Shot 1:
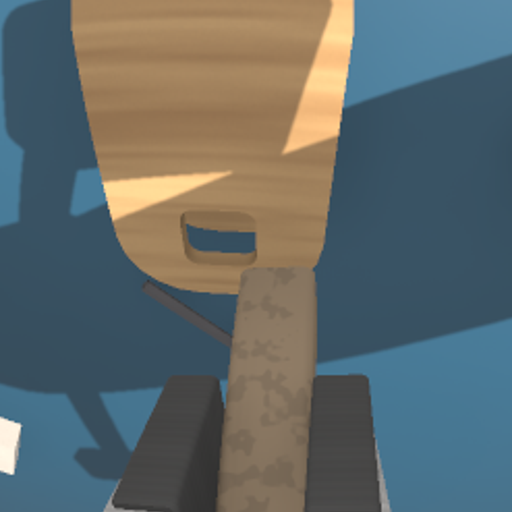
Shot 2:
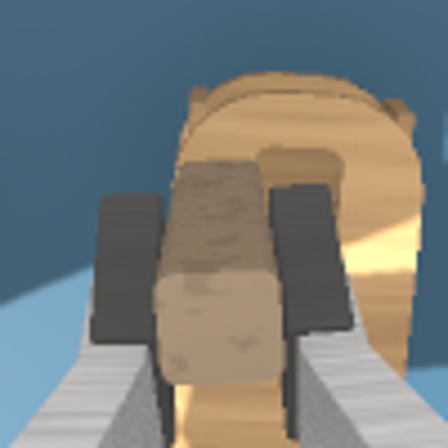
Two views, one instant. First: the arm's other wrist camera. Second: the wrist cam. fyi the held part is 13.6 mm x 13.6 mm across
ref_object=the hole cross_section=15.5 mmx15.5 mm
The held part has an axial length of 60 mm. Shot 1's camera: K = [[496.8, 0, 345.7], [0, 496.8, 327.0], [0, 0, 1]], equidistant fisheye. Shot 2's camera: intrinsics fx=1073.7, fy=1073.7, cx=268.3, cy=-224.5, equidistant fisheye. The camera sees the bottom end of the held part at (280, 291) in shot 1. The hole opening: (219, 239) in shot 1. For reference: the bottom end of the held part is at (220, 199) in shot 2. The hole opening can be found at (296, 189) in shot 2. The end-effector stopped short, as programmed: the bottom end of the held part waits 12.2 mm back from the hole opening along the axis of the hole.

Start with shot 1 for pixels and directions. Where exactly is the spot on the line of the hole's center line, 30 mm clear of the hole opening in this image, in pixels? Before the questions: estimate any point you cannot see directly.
(194, 364)

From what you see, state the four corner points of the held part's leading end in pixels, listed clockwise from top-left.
(239, 268), (314, 266), (317, 311), (250, 313)

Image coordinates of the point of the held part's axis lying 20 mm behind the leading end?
(274, 384)

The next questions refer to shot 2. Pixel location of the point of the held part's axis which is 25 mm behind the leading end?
(219, 241)

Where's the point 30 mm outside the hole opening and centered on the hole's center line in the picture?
(311, 241)

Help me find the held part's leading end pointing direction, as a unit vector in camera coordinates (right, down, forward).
[-0.04, 0.15, 0.99]

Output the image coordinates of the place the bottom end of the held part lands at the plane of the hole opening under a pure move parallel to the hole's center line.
(219, 180)

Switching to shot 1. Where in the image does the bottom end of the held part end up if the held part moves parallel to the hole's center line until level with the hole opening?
(284, 246)

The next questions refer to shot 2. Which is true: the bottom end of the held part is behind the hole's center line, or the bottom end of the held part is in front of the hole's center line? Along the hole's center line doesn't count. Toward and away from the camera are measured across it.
in front
